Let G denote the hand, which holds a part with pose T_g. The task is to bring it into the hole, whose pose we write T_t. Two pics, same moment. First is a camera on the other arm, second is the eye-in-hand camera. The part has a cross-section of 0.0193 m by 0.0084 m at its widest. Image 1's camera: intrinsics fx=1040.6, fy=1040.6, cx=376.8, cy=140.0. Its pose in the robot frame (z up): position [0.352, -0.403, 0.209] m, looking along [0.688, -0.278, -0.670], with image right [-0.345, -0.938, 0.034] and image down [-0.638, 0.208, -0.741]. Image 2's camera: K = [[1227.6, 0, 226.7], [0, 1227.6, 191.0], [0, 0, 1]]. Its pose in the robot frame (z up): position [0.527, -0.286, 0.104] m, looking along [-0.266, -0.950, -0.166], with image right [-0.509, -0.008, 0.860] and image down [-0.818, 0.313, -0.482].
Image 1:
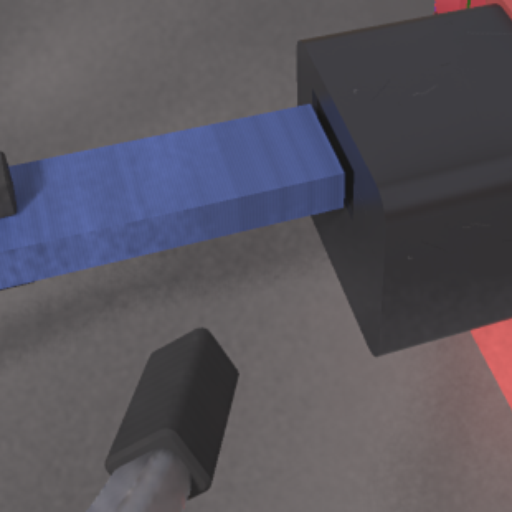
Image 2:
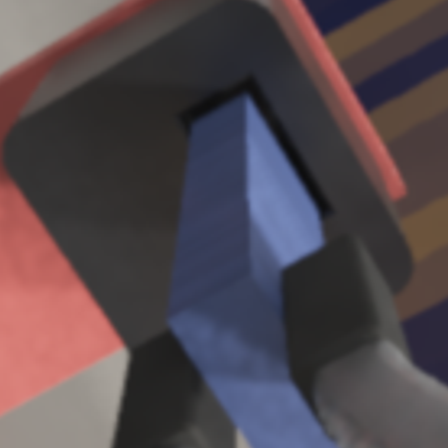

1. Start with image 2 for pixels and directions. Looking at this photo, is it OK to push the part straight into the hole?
Yes. It's lined up and straight, so push it straight in.
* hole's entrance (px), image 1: (332, 153)
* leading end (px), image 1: (326, 154)
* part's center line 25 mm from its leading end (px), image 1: (189, 185)
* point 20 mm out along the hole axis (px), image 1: (223, 177)
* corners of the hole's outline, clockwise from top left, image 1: (313, 92), (352, 171), (351, 216), (313, 137)
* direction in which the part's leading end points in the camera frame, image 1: [0.94, -0.21, 0.28]
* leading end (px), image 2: (255, 167)
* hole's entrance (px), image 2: (255, 165)
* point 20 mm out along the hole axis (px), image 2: (257, 213)
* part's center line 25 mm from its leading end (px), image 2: (258, 230)
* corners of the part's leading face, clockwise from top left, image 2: (192, 123), (246, 93), (316, 210), (264, 239)
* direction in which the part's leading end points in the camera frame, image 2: [0.01, -0.31, 0.95]
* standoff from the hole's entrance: 1 mm
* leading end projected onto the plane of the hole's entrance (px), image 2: (255, 165)
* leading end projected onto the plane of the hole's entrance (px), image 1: (332, 153)
